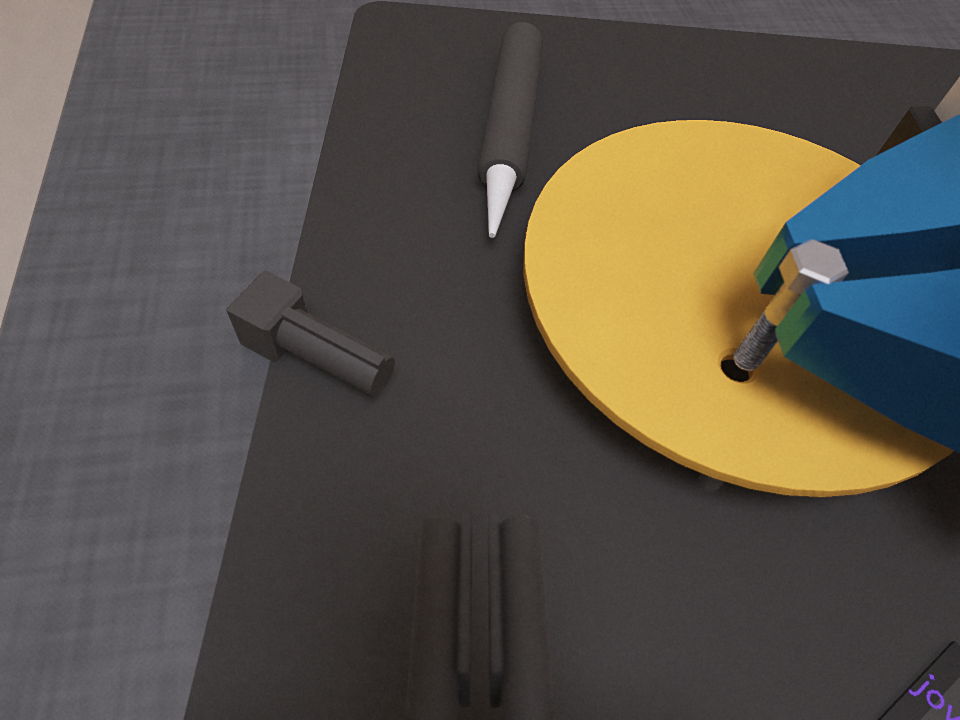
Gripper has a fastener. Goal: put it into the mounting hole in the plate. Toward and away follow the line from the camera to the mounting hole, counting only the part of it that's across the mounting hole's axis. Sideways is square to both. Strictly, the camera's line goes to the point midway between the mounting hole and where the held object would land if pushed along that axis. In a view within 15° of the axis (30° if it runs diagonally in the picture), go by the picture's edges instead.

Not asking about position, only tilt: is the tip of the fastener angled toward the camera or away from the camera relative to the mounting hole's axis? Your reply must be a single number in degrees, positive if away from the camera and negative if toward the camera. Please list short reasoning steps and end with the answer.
Tip at (745, 360)
30 mm back along its center line: (809, 274)
If it were straight, that would be at (809, 274)
The difference has a component of 0.3 px away from the camera
At about 3.72 px/mm, that's 0.3 / 3.72 = 0.1 mm
Its upper end leans asin(0.1 / 30) = 0° that way
=> 0

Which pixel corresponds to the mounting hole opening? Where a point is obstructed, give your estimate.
(738, 365)

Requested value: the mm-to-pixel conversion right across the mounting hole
4.6

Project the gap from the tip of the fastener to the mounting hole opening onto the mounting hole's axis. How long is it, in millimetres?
2.3 mm

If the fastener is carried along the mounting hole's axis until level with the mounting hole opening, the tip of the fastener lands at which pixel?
(741, 365)
